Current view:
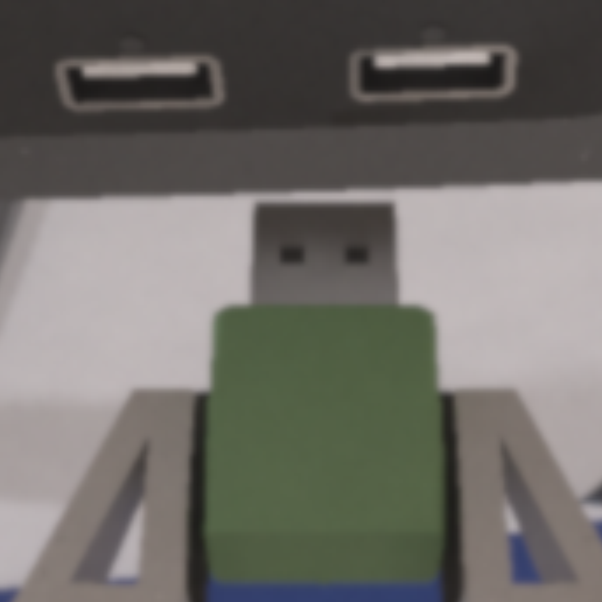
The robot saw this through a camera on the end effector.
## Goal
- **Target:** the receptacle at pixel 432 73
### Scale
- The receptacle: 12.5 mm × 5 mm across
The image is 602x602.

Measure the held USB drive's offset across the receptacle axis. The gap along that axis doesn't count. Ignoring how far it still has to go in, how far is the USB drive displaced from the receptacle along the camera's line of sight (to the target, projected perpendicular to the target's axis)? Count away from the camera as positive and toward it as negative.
+7.6 mm
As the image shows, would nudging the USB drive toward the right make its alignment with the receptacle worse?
No
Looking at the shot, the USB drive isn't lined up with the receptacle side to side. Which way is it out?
Left
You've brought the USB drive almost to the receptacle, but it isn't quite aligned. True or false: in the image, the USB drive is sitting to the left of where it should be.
True
